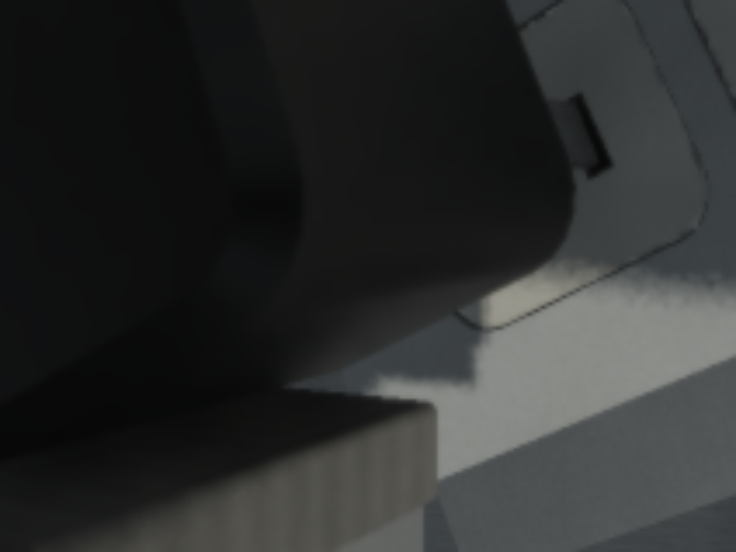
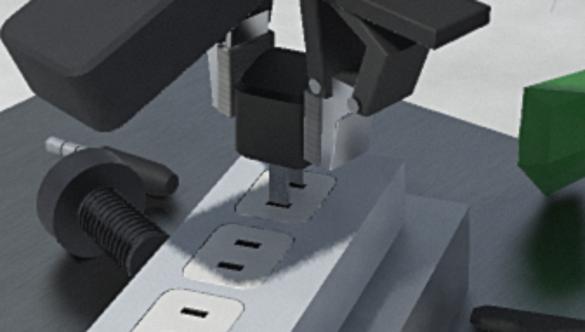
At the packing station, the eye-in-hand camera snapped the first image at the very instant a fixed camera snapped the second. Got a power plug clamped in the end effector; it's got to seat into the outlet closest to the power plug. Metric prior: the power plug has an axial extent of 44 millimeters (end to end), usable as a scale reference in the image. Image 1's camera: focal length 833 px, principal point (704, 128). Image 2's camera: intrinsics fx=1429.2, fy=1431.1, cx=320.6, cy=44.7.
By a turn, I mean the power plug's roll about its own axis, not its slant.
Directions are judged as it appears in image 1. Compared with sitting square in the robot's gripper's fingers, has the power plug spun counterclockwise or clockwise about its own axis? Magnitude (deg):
counterclockwise, 24 degrees
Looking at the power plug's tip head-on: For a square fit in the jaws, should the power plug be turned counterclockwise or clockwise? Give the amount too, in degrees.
counterclockwise, 24 degrees
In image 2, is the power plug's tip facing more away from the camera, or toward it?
away
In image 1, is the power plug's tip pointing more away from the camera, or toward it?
away
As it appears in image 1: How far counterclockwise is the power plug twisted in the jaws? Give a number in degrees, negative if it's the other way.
24
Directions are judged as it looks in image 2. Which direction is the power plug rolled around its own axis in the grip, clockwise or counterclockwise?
counterclockwise
